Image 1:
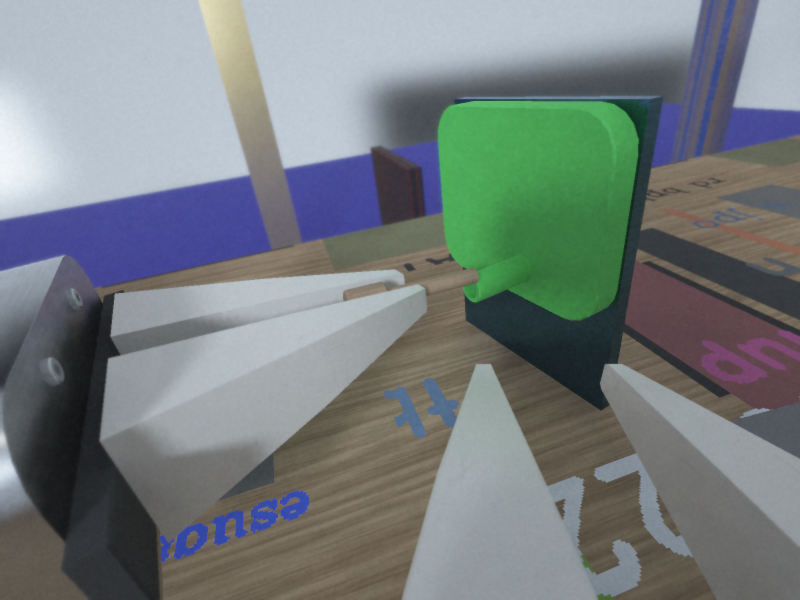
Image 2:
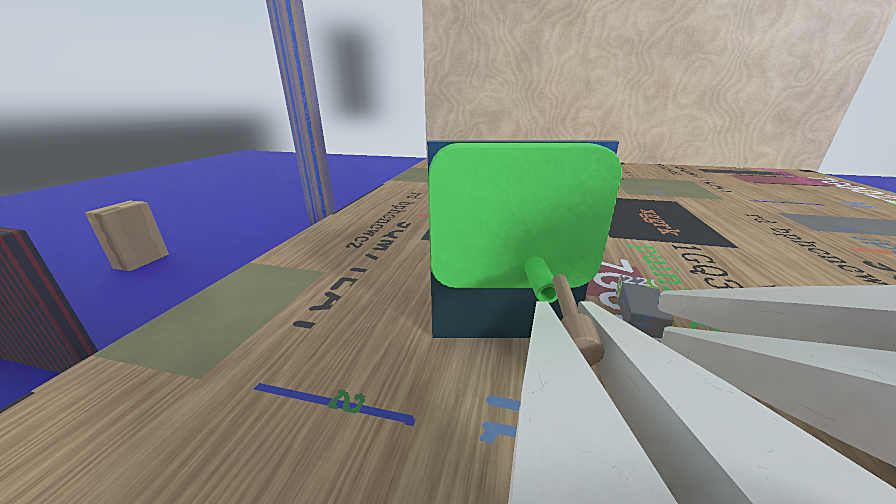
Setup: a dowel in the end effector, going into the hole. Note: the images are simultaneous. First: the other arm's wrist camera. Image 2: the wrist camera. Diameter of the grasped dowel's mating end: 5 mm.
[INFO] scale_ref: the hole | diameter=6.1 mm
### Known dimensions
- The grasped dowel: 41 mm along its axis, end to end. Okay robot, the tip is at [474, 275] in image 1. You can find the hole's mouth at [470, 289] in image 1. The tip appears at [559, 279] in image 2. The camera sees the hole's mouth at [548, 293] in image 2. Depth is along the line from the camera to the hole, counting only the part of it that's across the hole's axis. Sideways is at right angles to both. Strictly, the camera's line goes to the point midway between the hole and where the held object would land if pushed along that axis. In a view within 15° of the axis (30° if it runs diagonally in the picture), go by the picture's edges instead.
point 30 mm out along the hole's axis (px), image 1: [391, 322]
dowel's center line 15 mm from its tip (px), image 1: [431, 286]
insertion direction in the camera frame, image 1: [0.86, -0.34, 0.38]
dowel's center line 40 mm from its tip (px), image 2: [583, 349]
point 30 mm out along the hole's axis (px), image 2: [576, 347]
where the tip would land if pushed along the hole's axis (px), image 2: [558, 279]
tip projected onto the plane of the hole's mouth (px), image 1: [475, 274]
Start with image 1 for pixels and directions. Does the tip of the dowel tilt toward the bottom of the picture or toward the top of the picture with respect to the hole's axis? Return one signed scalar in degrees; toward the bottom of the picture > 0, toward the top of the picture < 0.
7
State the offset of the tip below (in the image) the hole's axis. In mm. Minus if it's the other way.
-3.7
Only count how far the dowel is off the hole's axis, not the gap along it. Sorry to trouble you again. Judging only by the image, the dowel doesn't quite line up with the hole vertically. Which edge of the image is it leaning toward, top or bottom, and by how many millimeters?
Top, 3.7 mm
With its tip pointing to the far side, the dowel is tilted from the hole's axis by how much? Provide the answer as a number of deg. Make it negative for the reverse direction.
-6
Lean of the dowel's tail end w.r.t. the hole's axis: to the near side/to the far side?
far side
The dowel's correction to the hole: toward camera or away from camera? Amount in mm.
Away from camera, 6.1 mm.
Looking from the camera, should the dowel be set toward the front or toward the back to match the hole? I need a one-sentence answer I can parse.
It should be set toward the back.
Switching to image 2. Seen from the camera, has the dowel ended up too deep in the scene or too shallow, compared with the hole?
Too shallow
